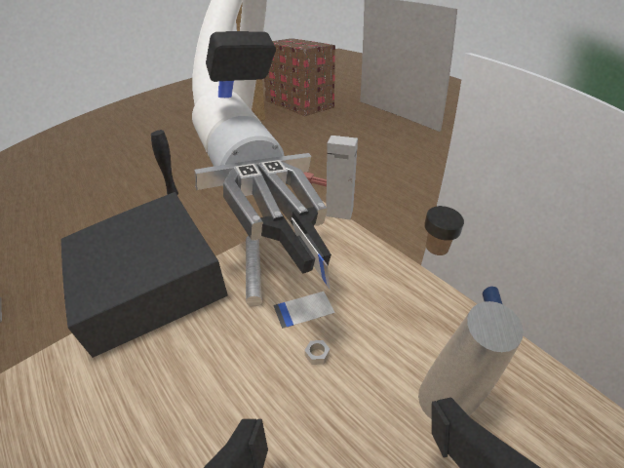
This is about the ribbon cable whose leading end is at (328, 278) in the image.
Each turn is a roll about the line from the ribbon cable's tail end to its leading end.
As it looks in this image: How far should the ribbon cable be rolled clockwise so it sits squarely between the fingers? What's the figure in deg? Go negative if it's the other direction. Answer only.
17
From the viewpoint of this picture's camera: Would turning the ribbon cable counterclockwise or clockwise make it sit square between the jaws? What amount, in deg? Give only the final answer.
clockwise, 17 degrees
